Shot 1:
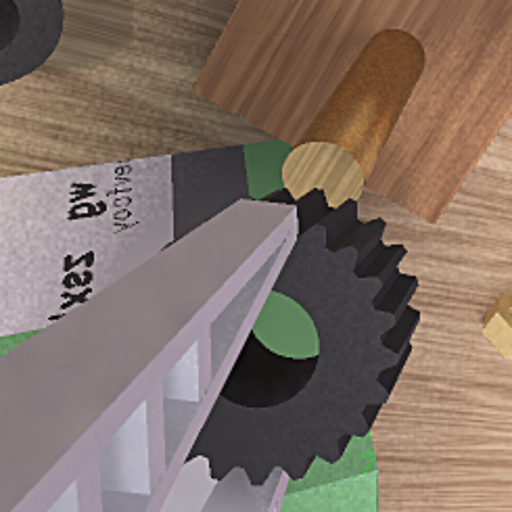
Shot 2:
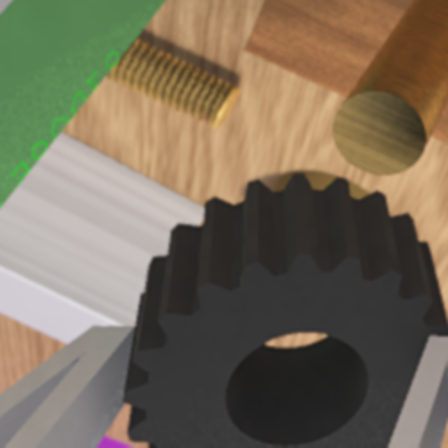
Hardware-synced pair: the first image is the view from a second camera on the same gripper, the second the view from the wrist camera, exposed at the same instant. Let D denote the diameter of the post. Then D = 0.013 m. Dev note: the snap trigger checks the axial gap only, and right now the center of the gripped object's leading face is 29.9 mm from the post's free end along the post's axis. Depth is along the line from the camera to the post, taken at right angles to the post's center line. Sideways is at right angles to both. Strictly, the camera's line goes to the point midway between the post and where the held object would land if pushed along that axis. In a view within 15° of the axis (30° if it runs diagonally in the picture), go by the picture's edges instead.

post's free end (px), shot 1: (322, 177)
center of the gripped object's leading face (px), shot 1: (299, 306)
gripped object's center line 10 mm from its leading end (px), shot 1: (276, 330)
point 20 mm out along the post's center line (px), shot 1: (281, 246)
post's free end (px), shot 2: (379, 134)
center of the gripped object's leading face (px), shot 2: (294, 296)
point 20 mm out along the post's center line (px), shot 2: (335, 209)
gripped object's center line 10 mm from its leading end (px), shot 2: (296, 350)
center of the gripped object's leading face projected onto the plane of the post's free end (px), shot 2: (366, 169)
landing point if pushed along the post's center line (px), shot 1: (357, 194)
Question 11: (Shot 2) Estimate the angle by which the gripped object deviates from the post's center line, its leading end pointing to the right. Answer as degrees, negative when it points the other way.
-17.4
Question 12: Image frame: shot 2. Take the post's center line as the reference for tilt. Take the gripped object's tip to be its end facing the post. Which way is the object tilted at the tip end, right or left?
Left
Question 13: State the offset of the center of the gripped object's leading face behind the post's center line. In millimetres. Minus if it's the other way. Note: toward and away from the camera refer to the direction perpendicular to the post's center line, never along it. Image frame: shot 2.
6.0
